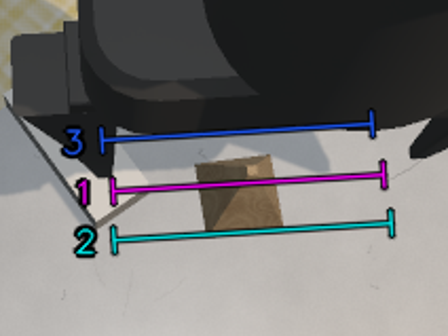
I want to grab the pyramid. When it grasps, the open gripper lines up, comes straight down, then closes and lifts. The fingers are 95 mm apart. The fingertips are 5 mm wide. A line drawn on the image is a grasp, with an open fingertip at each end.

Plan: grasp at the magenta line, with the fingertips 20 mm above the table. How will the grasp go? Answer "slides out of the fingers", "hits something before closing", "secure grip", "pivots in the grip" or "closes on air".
secure grip
